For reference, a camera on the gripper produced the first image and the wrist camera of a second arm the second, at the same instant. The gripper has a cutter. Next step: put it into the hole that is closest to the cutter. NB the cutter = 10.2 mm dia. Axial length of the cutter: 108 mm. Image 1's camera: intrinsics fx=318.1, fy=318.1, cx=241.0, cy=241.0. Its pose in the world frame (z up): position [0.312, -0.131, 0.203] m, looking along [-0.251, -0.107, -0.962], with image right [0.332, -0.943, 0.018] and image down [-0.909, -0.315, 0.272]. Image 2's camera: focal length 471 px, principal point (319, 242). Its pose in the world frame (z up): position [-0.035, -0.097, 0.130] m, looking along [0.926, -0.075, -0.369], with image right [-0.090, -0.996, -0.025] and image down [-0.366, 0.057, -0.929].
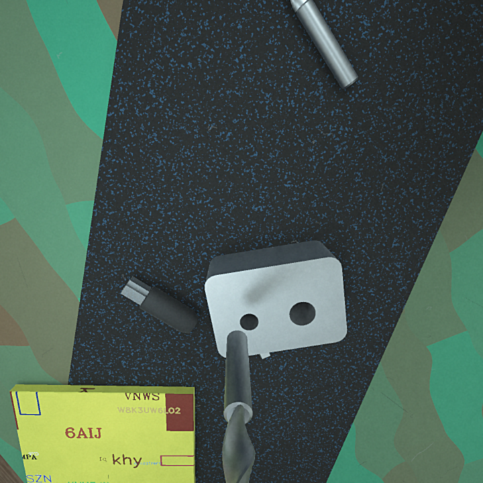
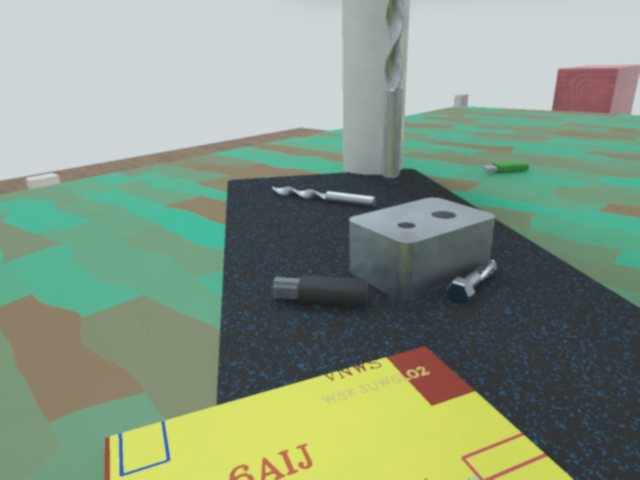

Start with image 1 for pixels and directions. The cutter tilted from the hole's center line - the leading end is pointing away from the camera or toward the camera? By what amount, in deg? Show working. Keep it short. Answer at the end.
If it were straight, the cutter would be seen about 33° from end-on
It's seen about 33° from end-on
Its tail end leans 33 - 33 = 0°
=> 0°
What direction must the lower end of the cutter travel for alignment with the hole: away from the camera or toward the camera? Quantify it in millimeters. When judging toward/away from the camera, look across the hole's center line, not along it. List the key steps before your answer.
Image 1: leading end at (237, 338), hole at (249, 322)
Image 2: leading end at (390, 175), hole at (406, 225)
Let g be the gap along the axis, d the offset away from image 1's camera, and s the offset to the right in image 1
s ≈ -7.0 mm
In image 1 it looks 7.3 mm out along the axis: 0.5 g + 0.86 d + 0.03 s = 7.3
In image 2 it looks 28.2 mm out along the axis: 0.94 g - 0.26 d + 0.2 s = 28.2
Solving: g = 29.2 mm, d = -8.2 mm
=> Away, 8.2 mm
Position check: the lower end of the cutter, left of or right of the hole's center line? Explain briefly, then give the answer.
Leading end at (237, 338), hole at (249, 322)
Gap along the axis ≈ 29.1 mm
Pushed straight in, it lands at (236, 310)
Its miss has a component of 11.8 px left
Scale that way ≈ 1.7 px/mm
Offset = 11.8 / 1.7 = 6.9 mm
=> Left
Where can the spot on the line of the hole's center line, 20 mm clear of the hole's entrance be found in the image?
(250, 341)
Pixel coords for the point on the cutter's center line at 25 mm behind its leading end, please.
(237, 371)
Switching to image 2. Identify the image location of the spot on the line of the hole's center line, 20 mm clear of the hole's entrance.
(408, 192)
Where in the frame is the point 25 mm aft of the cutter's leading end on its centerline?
(391, 132)
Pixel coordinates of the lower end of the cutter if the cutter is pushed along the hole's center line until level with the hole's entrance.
(388, 223)
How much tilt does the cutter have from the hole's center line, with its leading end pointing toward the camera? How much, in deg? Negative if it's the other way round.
0
